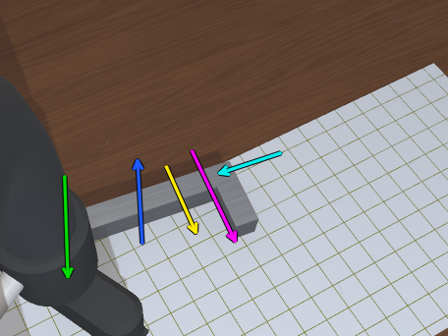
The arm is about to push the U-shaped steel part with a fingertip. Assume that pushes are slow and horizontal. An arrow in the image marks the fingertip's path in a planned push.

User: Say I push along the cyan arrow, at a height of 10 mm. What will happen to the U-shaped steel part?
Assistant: It slides along with almost no turn.
